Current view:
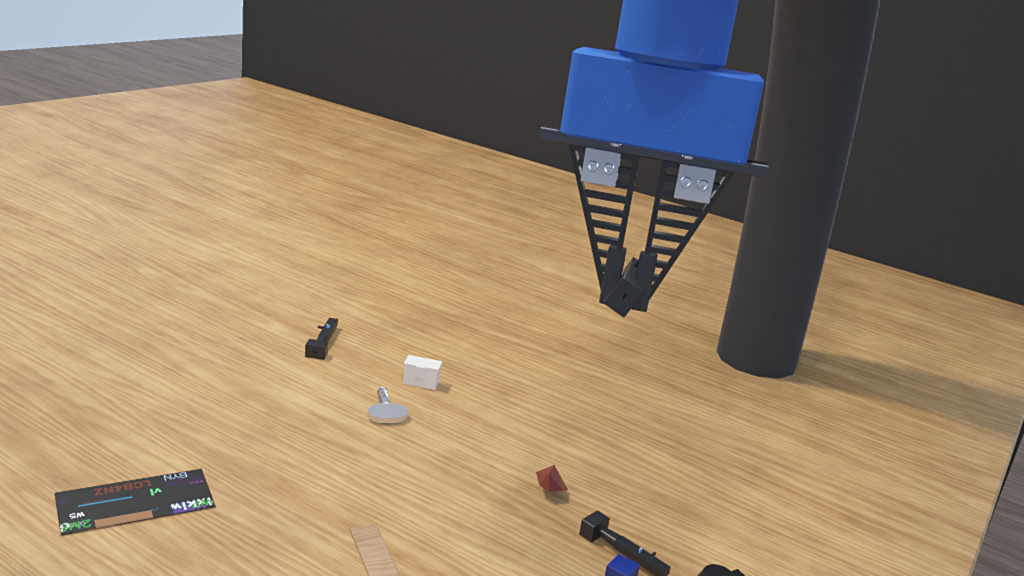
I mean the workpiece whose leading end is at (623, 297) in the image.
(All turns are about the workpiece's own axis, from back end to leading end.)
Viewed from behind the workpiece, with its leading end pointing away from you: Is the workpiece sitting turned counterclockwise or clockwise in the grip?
Counterclockwise
